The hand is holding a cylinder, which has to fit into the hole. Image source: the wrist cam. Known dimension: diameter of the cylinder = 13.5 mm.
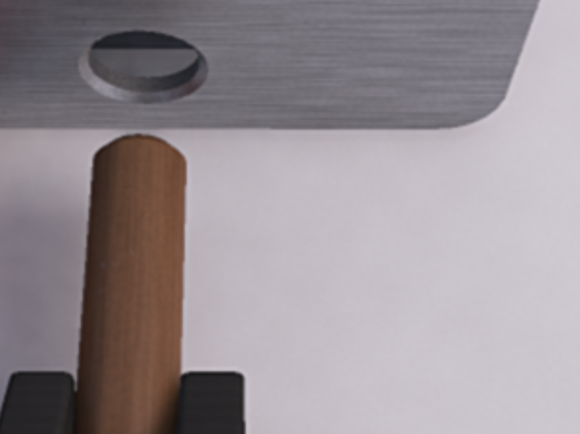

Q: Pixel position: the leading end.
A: (140, 150)

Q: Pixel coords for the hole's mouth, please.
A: (143, 68)

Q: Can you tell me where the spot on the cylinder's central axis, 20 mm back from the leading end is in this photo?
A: (134, 278)

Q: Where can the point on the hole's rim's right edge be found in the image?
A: (199, 72)

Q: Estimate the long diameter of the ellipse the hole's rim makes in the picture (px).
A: 113

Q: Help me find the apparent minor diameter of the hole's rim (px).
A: 63

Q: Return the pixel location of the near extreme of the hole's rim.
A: (145, 36)

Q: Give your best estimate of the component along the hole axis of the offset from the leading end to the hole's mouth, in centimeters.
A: 1.46

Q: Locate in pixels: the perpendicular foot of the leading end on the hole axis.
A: (139, 152)

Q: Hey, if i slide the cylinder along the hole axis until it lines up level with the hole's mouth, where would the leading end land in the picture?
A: (144, 66)
